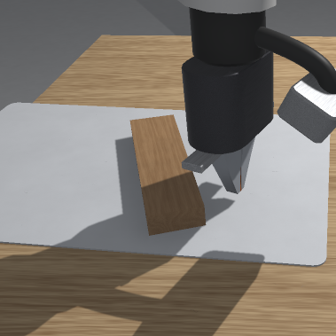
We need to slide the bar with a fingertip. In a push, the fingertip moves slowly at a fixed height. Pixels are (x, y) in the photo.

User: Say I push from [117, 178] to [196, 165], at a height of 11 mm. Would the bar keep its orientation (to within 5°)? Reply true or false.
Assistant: false
